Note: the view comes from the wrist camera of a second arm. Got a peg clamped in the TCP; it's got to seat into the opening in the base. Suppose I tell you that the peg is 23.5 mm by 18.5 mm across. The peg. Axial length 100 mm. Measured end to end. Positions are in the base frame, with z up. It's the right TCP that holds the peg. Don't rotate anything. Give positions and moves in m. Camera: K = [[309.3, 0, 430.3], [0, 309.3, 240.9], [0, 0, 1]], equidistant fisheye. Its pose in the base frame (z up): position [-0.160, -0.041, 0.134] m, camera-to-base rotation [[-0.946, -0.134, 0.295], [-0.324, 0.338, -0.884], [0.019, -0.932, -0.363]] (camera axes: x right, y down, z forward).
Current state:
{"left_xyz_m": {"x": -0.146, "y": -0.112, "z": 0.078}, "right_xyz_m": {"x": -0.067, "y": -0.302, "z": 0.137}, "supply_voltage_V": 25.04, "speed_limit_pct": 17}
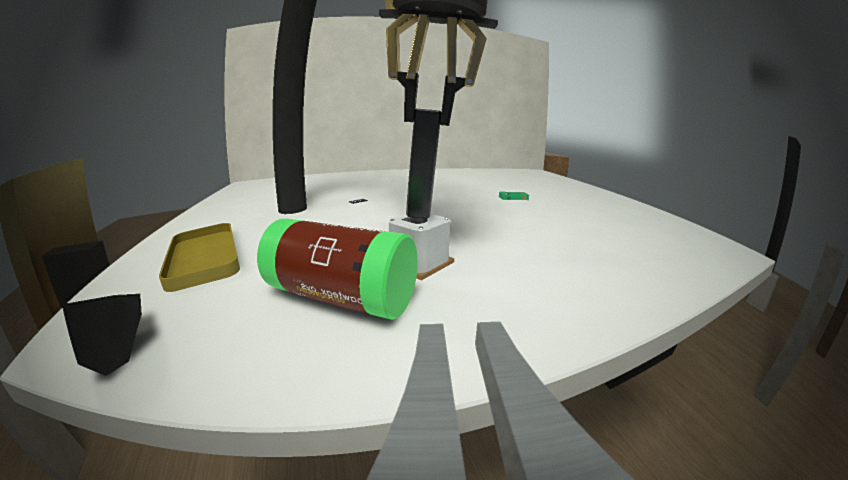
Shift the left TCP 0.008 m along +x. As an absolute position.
{"x": -0.138, "y": -0.112, "z": 0.078}
